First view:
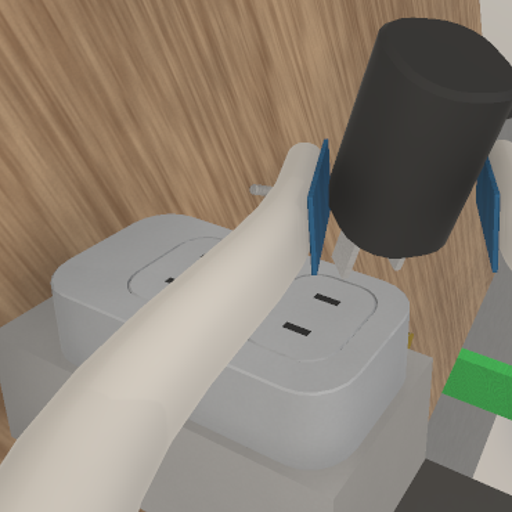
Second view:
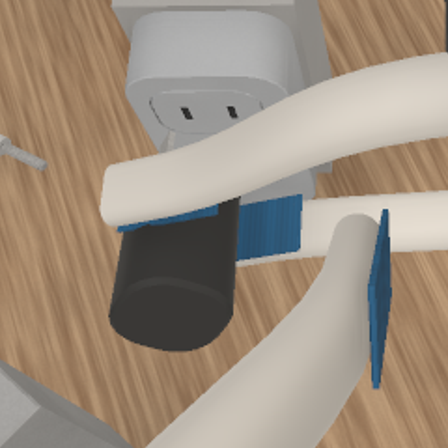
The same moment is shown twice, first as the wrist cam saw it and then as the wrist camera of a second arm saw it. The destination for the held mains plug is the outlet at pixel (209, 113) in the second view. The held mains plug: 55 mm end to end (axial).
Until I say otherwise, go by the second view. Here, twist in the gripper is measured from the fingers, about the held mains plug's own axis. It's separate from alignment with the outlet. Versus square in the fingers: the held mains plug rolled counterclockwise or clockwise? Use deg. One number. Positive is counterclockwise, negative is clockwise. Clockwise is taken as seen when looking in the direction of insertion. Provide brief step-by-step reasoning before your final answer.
Across its leading end, its midline runs from (164, 137) to (217, 156)
Square in the fingers, that would run from (172, 131) to (209, 163)
So it's rolled about 25° counterclockwise
So: 25
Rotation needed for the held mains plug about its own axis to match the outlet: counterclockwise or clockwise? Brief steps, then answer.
Across its leading end, its midline runs from (164, 137) to (217, 156)
Matched to the outlet, that would run from (163, 149) to (219, 145)
So it's rolled about 35° clockwise
So: Counterclockwise
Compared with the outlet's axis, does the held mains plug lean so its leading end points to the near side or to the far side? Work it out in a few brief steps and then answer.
If it were straight, the held mains plug would be seen about 63° from end-on
It's seen about 44° from end-on
Its back end leans 63 - 44 = 19° to the near side, so its leading end points to the far side
So: Far side
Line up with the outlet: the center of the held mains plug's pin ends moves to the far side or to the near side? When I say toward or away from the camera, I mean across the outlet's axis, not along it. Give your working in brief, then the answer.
The second view: leading end at (191, 147), outlet at (209, 113)
The first view: leading end at (365, 264), outlet at (312, 313)
Let g be the gap along the axis, d the offset away from the second view's camera, and s the offset to the right in the second view
s ≈ -3.9 mm
In the second view it looks 9.4 mm out along the axis: 0.88 g + 0.48 d = 9.4
In the first view it looks 11.5 mm across the axis (right is positive): -0.66 d - 0.75 s = 11.5
Solving: g = 17.8 mm, d = -13.0 mm
So: Far side
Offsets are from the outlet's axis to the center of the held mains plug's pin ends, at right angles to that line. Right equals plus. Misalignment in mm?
-3.9 mm
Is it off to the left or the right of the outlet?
left
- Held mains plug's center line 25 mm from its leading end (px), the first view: (400, 180)
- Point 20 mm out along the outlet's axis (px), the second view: (203, 177)
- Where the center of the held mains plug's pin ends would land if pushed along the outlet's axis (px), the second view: (197, 88)
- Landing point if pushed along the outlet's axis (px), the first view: (363, 331)
